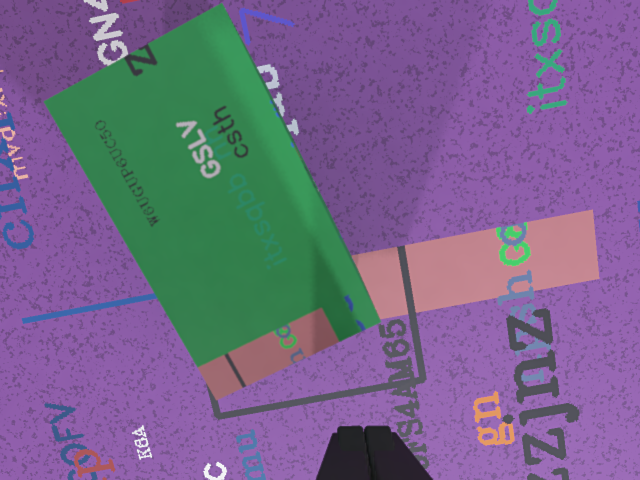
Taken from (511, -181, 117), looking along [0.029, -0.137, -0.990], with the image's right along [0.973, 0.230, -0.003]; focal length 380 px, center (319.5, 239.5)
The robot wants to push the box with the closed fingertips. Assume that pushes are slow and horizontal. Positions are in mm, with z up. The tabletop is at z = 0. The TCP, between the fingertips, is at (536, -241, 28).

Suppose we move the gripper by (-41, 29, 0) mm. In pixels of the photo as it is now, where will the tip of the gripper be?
(230, 293)

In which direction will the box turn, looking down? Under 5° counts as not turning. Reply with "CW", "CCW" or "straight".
CW

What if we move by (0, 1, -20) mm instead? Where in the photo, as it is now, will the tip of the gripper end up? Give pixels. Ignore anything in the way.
(357, 391)

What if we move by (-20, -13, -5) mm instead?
(276, 453)
